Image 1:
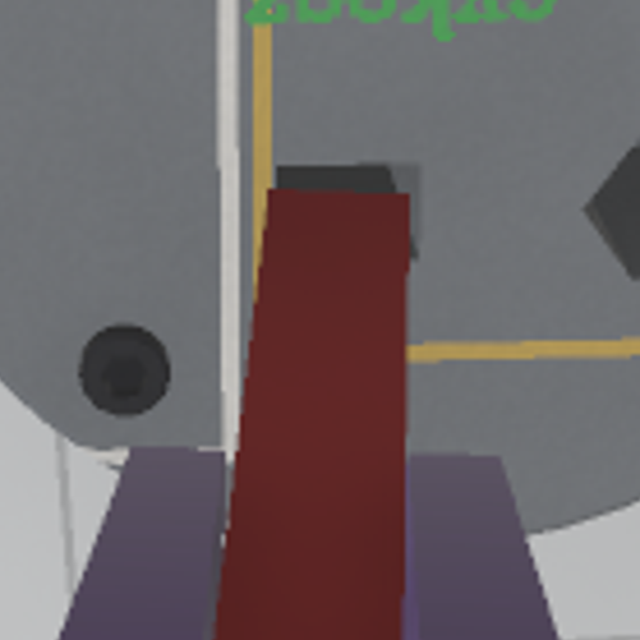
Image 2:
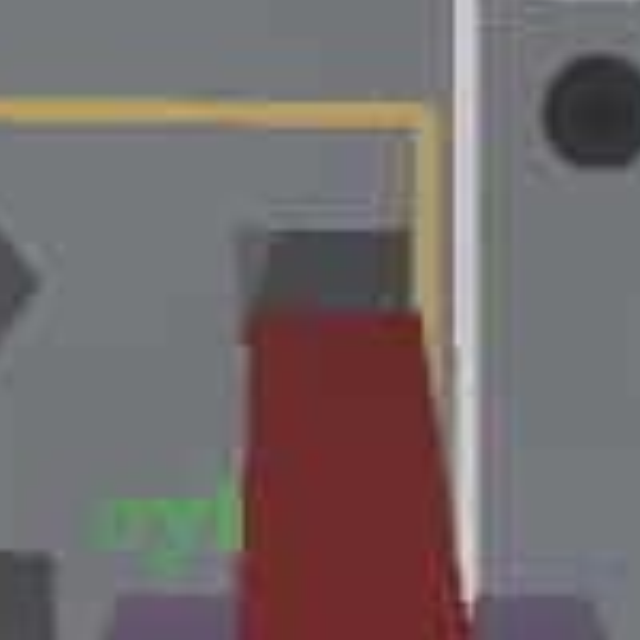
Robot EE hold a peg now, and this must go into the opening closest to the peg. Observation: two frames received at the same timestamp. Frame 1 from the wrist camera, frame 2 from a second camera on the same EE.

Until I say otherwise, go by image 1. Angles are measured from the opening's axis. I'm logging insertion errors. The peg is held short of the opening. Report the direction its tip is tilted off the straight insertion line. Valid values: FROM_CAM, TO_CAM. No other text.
TO_CAM
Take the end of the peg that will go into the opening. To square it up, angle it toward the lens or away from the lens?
Away from the lens
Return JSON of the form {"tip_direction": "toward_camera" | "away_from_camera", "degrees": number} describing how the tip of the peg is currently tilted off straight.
{"tip_direction": "toward_camera", "degrees": 2}
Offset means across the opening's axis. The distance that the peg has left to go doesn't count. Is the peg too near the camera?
Yes
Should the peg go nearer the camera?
No
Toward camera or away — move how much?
1.9 mm away from the camera.
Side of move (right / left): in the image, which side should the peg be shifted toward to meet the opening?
Right
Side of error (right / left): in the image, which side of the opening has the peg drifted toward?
Left
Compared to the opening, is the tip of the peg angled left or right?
Right.
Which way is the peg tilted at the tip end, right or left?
Right
